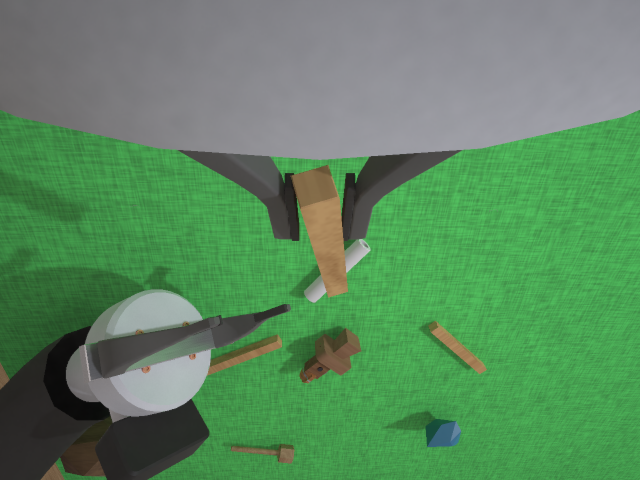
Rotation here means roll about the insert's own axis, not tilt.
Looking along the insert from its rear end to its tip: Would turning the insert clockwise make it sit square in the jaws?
Yes

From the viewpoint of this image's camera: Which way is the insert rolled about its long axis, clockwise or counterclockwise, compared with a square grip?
Counterclockwise

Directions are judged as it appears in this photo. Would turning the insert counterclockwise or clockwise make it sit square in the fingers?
Clockwise

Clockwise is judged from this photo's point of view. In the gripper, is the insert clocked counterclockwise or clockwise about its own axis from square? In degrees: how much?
Counterclockwise, 16°
